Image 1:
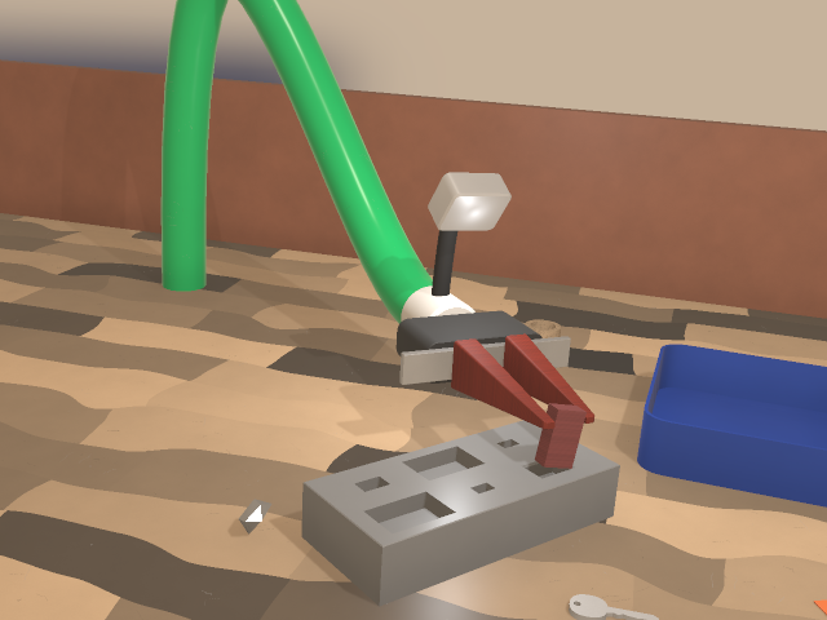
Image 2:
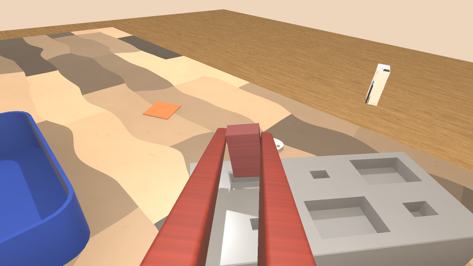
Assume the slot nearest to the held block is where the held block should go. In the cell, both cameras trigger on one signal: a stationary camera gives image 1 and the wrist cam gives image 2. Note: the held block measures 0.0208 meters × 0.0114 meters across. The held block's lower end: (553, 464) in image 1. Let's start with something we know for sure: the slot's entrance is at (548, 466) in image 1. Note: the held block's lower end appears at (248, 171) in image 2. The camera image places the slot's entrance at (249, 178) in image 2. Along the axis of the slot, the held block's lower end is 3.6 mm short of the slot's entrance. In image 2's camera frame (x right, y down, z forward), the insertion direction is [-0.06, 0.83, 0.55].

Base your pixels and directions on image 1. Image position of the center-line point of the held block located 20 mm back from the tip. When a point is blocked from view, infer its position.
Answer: (560, 434)
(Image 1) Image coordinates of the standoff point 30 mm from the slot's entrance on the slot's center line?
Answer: (553, 422)
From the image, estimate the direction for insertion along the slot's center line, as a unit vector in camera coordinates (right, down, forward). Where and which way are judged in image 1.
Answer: [-0.06, 0.95, 0.31]
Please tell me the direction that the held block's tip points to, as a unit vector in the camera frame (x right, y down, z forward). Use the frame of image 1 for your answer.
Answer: [-0.21, 0.96, 0.18]
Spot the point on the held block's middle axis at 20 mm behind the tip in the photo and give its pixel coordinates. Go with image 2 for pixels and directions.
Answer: (245, 150)
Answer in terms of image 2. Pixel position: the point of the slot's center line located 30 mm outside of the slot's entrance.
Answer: (253, 145)
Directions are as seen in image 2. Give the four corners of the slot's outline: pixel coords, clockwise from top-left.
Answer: (229, 172), (264, 170), (269, 186), (233, 188)
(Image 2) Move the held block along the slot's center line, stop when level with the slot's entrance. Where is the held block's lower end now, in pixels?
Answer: (248, 175)
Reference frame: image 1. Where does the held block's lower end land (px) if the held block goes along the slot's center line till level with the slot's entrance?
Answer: (552, 469)
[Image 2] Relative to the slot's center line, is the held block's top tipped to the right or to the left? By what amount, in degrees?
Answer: 11° left
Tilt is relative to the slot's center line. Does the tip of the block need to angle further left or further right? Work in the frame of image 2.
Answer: Further left
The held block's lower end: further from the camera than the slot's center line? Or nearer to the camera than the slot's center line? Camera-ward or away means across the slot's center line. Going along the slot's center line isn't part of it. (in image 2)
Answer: Further
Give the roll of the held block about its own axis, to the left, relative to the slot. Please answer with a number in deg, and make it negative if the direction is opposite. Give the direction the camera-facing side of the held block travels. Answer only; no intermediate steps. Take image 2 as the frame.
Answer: 14
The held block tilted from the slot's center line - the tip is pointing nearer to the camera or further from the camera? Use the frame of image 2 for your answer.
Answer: Further
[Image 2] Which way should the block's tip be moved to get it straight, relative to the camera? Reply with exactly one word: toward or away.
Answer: toward
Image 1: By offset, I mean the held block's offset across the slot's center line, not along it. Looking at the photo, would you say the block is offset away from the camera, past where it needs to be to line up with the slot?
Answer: No
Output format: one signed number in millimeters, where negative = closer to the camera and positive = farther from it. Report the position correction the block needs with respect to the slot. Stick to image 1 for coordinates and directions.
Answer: 2.9
